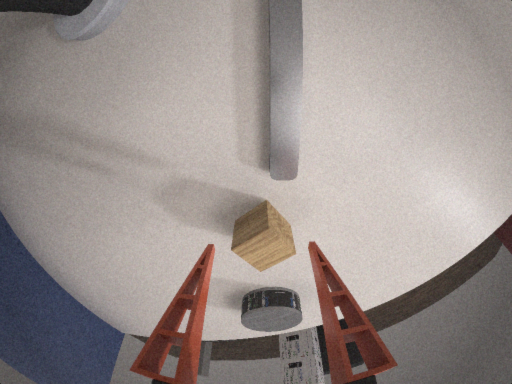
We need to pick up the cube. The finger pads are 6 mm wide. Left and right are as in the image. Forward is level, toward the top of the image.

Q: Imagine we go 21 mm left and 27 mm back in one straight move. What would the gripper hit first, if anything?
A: Nothing
